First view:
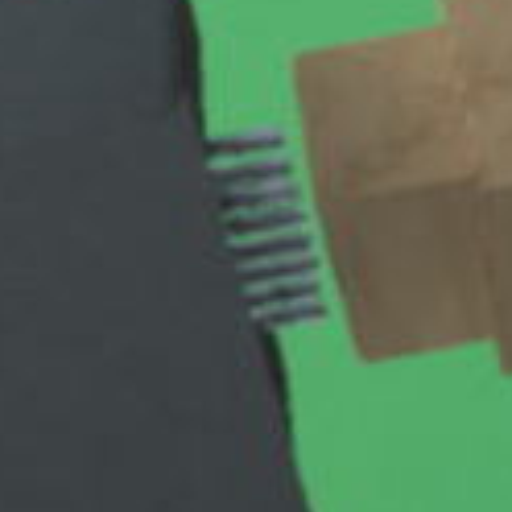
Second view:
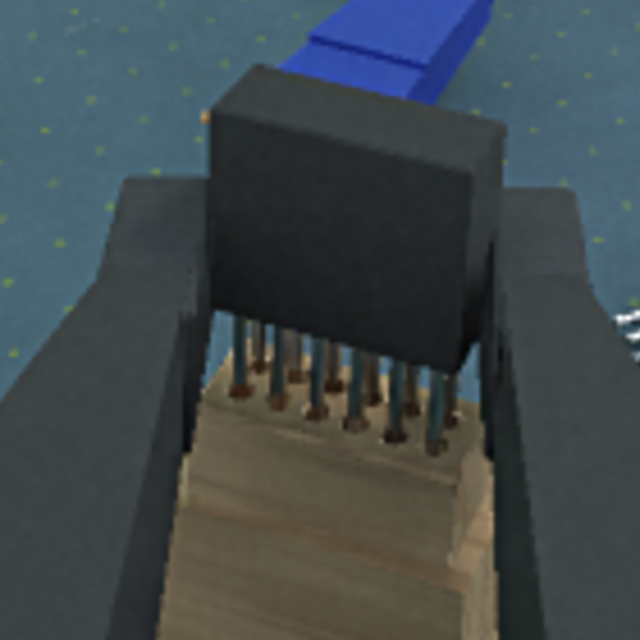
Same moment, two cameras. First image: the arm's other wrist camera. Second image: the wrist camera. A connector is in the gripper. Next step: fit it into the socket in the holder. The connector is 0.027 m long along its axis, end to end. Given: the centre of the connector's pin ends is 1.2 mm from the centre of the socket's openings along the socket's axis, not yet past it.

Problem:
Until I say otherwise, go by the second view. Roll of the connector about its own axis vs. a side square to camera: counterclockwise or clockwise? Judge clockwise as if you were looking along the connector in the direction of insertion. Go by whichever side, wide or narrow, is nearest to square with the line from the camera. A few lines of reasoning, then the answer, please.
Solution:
Across its leading end, its midline runs from x=249, y=367 to x=441, y=421
Square to the camera, that would run from x=239, y=391 to x=448, y=396
So it's rolled about 21° clockwise
=> clockwise

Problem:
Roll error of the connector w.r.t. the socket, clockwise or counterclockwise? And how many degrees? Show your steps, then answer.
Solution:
Across its leading end, its midline runs from x=249, y=367 to x=441, y=421
Matched to the socket, that would run from x=249, y=367 to x=441, y=421
So it's rolled about 0°
=> 0°

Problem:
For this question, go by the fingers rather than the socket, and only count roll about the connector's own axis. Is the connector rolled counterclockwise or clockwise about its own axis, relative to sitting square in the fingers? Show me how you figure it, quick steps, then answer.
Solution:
Across its leading end, its midline runs from x=249, y=367 to x=441, y=421
Square in the fingers, that would run from x=239, y=392 to x=448, y=396
So it's rolled about 21° clockwise
=> clockwise

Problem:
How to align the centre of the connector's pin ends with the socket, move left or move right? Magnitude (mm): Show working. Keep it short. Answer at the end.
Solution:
Leading end at x=344, y=394, socket at x=344, y=404
Gap along the axis ≈ 1.2 mm
Pushed straight in, it lands at x=343, y=405
Its miss has a component of 0.8 px left
Scale that way ≈ 11.9 px/mm
Offset = 0.8 / 11.9 = 0.1 mm
=> 0.1 mm right
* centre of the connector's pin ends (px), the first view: x=306, y=227
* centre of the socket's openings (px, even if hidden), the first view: x=326, y=221
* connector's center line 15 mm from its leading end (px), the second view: x=352, y=244
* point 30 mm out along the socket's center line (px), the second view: x=360, y=96
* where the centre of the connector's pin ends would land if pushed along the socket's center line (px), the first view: x=326, y=224

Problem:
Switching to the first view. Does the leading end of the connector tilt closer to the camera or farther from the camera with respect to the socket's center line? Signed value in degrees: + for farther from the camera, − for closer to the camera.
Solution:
0
